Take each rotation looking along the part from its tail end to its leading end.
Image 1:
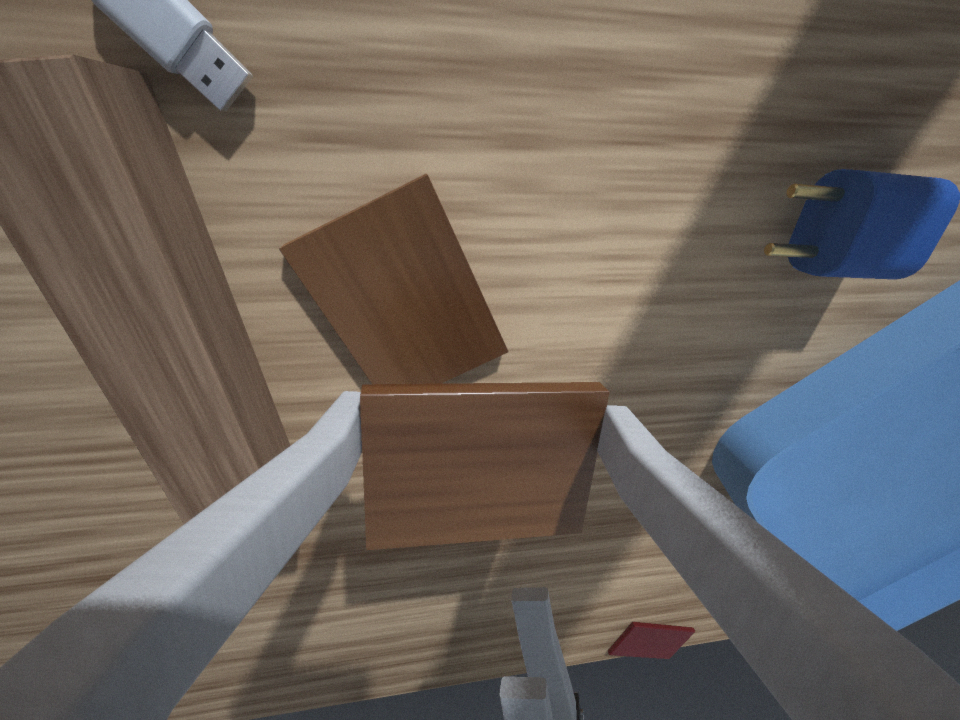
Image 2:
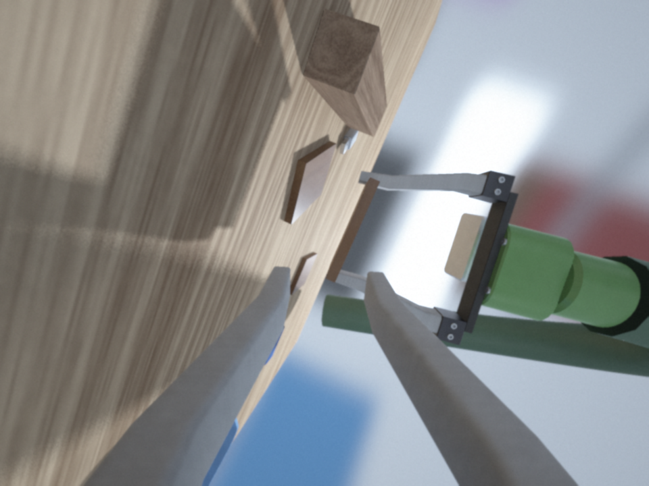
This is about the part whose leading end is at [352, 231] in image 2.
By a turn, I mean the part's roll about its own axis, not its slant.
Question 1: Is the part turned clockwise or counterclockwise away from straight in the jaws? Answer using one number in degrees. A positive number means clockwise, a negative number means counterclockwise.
-8.9
